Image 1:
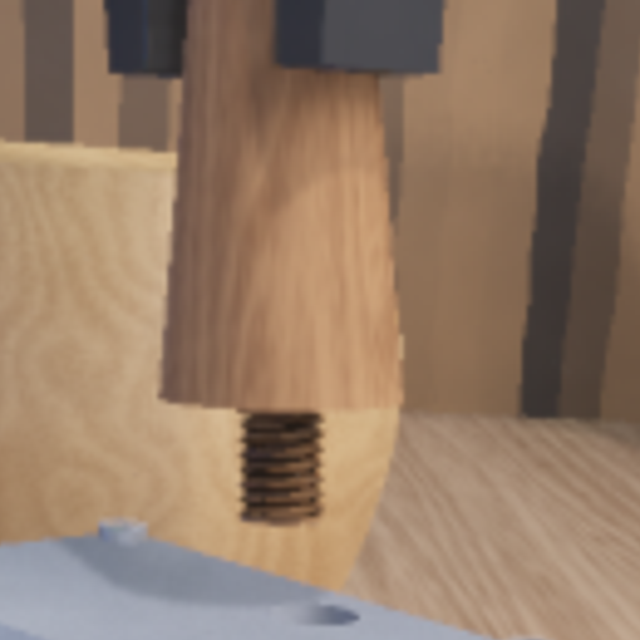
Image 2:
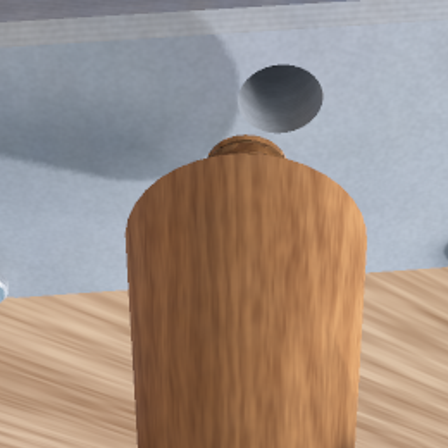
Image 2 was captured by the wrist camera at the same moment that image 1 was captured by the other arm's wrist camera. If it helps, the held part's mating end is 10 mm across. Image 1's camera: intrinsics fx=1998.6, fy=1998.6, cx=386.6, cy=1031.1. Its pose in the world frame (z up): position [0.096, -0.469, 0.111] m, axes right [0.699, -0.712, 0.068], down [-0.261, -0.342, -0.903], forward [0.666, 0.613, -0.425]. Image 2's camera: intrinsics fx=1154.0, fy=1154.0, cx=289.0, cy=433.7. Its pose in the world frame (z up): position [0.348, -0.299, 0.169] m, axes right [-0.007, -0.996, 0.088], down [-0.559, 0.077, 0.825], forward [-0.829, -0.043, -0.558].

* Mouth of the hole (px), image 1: (312, 614)
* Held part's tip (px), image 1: (281, 520)
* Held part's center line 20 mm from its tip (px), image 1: (281, 332)
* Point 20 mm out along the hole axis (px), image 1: (322, 433)
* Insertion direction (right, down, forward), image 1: [-0.07, 0.90, 0.42]
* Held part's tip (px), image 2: (246, 164)
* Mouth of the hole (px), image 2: (280, 99)
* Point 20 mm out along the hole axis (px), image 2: (295, 217)
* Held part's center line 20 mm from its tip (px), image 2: (246, 292)
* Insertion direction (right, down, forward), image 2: [-0.09, -0.83, 0.56]
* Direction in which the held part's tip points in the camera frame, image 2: [-0.02, -0.83, 0.56]
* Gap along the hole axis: 9.8 mm
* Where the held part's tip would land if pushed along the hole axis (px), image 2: (241, 109)
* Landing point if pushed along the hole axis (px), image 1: (277, 606)

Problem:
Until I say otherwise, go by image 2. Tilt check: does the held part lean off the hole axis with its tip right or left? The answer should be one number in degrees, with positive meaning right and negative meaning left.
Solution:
4

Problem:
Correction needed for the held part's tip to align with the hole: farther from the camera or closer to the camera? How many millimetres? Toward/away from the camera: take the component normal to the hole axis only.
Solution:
0.7 mm closer

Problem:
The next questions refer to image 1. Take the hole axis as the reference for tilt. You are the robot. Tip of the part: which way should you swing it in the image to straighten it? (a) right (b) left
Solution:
b

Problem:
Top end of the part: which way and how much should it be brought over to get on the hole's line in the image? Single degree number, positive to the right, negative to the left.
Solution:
3°

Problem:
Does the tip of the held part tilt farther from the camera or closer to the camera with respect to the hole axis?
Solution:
Closer

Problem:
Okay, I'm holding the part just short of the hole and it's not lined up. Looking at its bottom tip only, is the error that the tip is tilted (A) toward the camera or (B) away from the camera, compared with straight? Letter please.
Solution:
A
